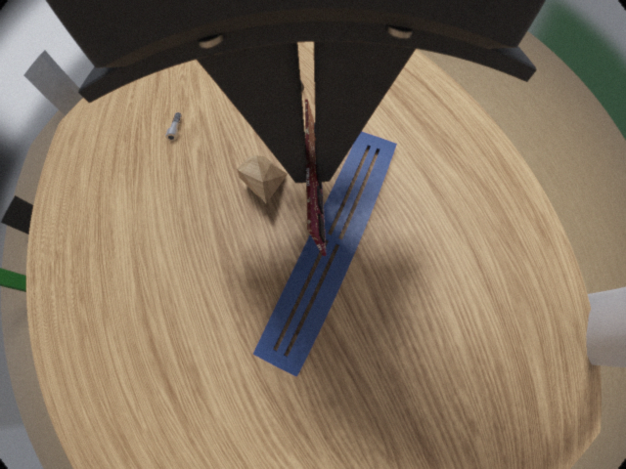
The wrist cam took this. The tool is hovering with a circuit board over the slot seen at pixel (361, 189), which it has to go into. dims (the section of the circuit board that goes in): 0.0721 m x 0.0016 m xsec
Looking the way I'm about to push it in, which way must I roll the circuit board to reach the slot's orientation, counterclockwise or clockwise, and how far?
Clockwise, 27°.
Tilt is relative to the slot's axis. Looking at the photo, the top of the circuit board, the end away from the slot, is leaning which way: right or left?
left
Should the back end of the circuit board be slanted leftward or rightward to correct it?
It should be slanted rightward.
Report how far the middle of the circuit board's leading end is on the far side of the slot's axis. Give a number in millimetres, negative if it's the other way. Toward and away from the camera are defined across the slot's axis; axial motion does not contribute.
-15.1
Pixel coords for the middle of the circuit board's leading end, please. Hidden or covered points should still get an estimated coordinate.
(321, 191)
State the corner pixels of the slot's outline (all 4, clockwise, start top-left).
(376, 148), (380, 149), (342, 238), (338, 237)
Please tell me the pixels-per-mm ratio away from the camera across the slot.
1.4
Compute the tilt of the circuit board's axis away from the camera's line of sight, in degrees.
32°
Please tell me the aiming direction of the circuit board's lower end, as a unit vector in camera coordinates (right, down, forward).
[0.20, 0.35, 0.91]
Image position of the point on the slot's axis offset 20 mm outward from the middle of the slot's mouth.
(364, 172)
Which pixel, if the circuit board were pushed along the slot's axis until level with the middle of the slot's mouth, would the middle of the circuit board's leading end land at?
(323, 208)
